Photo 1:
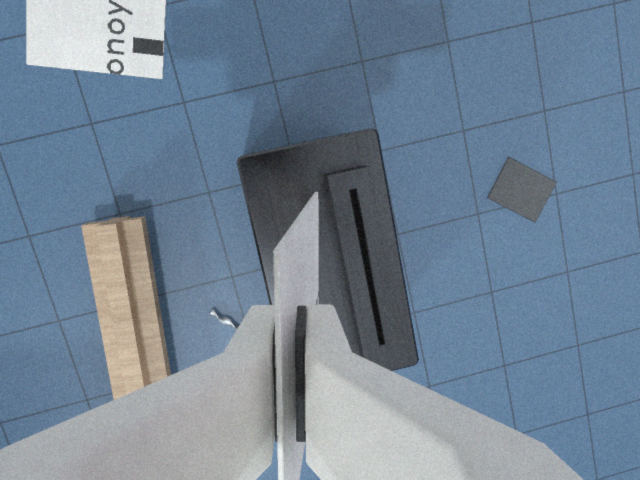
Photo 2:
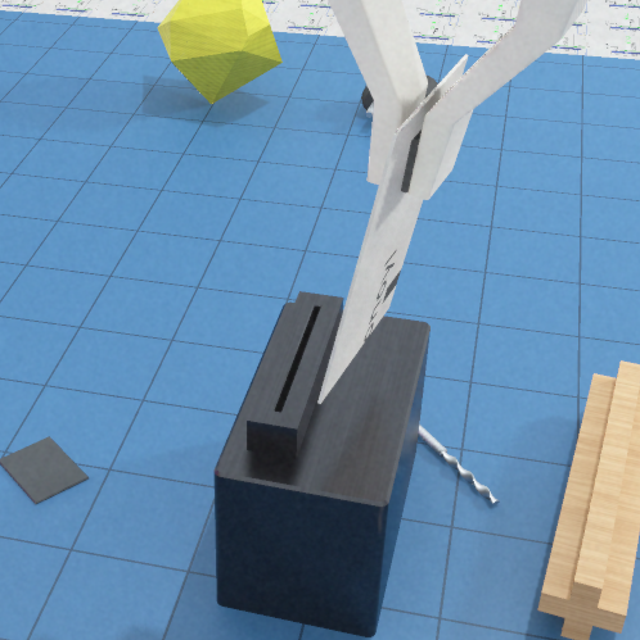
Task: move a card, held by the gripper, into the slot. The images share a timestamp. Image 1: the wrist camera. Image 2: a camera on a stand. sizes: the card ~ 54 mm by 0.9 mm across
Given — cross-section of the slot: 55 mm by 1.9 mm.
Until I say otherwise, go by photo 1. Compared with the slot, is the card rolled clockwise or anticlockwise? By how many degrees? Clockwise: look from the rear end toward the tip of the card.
11° clockwise
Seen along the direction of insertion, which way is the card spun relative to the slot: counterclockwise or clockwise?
It's spun clockwise.
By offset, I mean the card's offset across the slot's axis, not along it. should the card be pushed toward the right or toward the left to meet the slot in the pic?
toward the right
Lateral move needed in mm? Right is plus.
18 mm
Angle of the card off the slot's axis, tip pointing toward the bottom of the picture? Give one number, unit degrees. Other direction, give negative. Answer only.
-1
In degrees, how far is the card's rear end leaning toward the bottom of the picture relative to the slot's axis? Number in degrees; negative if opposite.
1
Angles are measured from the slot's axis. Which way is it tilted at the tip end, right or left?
right
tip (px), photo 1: (317, 276)
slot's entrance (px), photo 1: (368, 270)
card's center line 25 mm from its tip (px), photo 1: (310, 300)
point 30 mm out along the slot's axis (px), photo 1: (390, 294)
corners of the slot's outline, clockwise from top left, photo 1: (350, 192), (356, 190), (385, 343), (380, 344)
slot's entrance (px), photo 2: (298, 354)
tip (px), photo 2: (355, 353)
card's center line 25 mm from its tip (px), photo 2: (375, 286)
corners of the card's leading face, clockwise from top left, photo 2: (384, 309), (387, 310), (322, 401), (319, 400)
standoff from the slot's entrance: 7 mm
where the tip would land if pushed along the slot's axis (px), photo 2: (354, 371)
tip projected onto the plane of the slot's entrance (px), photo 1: (315, 271)
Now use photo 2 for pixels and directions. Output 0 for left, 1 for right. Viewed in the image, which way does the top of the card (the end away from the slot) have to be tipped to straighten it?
0
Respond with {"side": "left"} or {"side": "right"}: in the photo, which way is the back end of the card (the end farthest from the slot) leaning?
{"side": "right"}
